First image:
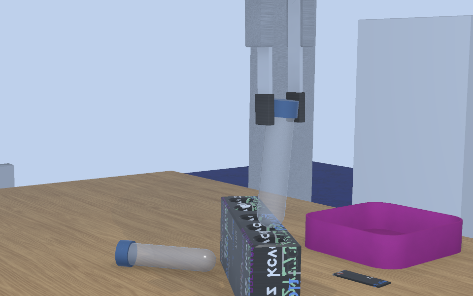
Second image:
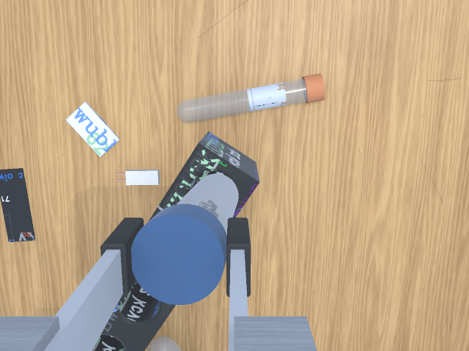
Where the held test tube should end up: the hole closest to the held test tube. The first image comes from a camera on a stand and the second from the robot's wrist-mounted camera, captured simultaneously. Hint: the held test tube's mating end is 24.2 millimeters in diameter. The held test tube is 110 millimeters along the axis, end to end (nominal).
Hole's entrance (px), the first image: (270, 238)
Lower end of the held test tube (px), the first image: (269, 226)
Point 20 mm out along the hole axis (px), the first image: (270, 216)
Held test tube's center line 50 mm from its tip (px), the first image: (275, 169)
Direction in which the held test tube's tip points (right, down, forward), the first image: [-0.09, 0.99, 0.12]
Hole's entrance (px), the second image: (211, 193)
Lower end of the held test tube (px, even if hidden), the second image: (218, 191)
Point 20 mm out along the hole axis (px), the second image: (208, 202)
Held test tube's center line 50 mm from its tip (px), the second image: (205, 212)
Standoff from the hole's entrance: 12 mm
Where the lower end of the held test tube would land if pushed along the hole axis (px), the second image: (219, 187)
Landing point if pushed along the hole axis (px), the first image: (269, 240)
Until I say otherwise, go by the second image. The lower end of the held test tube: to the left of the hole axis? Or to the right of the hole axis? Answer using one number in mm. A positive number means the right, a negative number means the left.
+5
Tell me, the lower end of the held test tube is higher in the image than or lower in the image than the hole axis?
Higher
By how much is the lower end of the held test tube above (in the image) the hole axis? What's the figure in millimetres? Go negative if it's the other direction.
+4
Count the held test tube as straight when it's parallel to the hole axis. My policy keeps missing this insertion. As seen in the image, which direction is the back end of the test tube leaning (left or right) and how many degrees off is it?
Left, 3 degrees
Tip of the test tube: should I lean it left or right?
Left.
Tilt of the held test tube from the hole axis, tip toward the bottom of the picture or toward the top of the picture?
Down
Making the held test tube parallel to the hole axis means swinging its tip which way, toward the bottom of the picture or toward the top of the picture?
Up
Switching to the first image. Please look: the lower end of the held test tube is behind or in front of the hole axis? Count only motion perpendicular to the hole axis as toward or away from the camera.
In front
